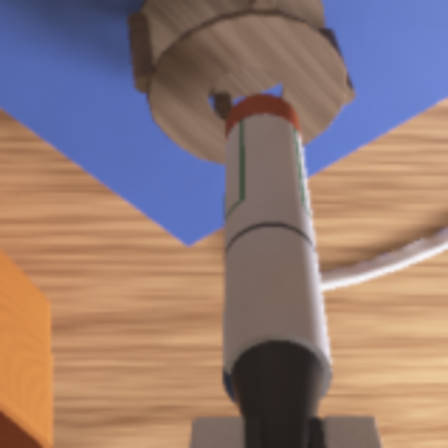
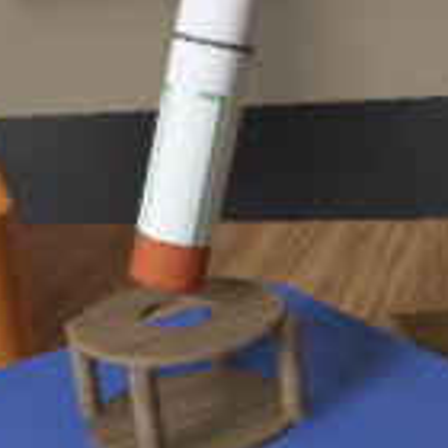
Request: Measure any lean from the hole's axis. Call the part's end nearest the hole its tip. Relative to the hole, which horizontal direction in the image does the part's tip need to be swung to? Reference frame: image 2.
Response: Right
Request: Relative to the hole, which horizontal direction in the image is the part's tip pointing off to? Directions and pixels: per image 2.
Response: Left
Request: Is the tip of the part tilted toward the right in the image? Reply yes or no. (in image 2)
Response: no
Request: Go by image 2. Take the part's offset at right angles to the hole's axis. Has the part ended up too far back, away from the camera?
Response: No
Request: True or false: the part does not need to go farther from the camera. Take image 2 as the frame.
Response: False
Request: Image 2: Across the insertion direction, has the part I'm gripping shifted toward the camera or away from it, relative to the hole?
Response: It has shifted toward the camera.
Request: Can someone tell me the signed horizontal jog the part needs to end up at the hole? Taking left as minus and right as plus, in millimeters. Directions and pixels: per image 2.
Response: +1.8 mm
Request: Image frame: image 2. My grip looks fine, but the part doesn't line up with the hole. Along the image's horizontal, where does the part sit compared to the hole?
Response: To the left of it.
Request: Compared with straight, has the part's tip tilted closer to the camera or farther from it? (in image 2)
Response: Closer to the camera.
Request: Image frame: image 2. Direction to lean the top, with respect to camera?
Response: Toward the camera.
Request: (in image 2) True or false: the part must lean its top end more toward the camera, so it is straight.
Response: True
